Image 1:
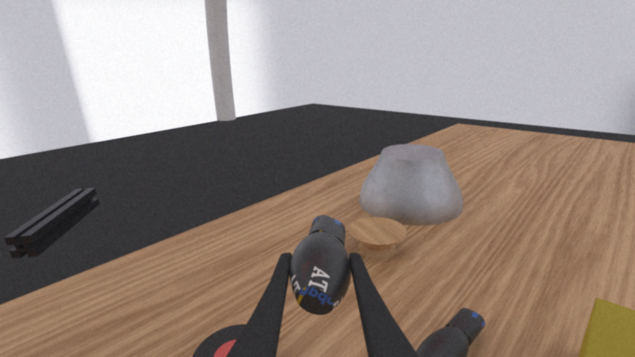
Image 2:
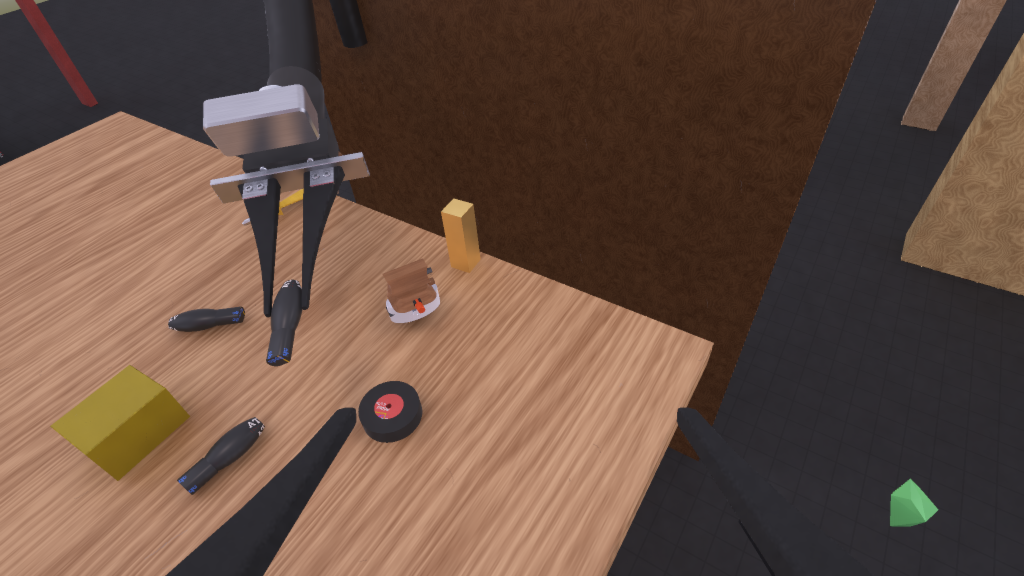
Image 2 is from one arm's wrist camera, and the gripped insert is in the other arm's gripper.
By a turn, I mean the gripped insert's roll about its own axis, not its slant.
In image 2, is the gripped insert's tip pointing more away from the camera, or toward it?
Toward
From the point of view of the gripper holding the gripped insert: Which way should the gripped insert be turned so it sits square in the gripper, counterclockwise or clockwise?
Counterclockwise
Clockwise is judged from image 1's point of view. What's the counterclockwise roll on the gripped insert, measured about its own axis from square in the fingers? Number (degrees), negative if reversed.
-24
